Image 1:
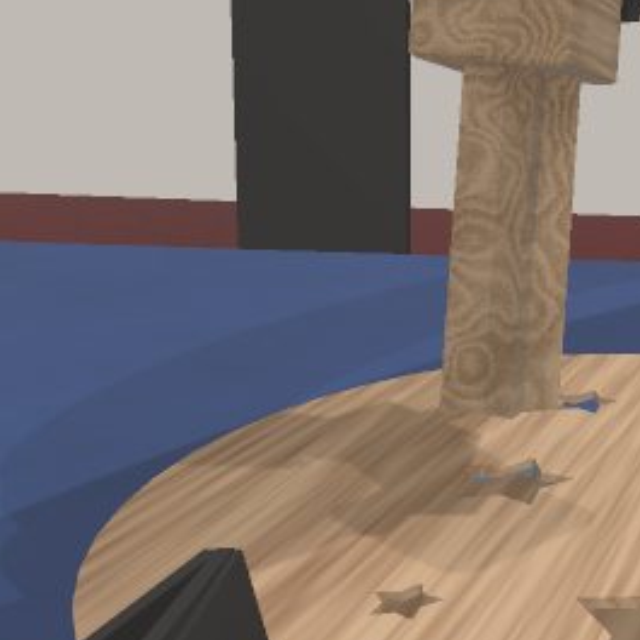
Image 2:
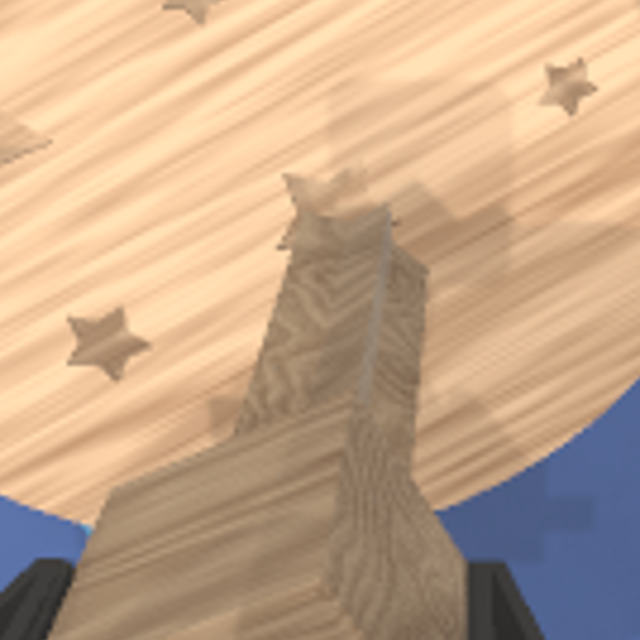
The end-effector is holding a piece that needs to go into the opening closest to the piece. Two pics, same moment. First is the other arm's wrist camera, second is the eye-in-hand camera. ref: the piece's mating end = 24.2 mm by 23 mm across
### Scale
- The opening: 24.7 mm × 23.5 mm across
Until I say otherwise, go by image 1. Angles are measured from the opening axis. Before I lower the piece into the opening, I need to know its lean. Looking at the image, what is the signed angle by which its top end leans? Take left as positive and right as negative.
-3°
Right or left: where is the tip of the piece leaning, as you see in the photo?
left
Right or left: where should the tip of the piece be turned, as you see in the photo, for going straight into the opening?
right
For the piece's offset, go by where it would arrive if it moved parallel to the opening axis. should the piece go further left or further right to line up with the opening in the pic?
further right
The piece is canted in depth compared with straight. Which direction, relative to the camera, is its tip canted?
Toward the camera
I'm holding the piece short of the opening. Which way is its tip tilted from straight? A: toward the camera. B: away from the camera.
A
